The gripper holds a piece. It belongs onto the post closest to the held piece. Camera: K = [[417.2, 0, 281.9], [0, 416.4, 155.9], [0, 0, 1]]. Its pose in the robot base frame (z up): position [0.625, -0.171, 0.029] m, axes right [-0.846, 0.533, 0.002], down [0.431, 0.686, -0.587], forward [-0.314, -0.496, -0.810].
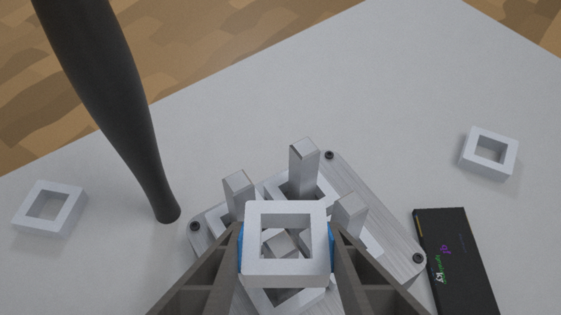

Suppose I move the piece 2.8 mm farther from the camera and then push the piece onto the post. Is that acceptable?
Not yet. Swing the piece's rear end 5° closer to the camera, pivoting on its lower end. Turn it 32° counterclockwise, as seen from its rear end. Then make that move, and push it straight on.

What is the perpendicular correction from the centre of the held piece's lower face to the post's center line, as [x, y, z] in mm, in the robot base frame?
[-0.1, -3.3, 0.0]

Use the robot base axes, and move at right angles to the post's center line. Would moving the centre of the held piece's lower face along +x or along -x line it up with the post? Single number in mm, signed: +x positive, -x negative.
-0.1
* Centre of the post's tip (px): (280, 245)
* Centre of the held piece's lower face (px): (285, 249)
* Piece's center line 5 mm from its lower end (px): (285, 242)
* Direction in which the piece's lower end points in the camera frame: [0.00, 0.66, 0.75]
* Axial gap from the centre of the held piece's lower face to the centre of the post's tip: 2.8 mm
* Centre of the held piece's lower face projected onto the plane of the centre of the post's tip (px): (285, 252)
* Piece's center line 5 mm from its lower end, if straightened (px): (285, 243)
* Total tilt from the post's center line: 5°
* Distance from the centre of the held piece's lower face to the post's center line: 3.3 mm
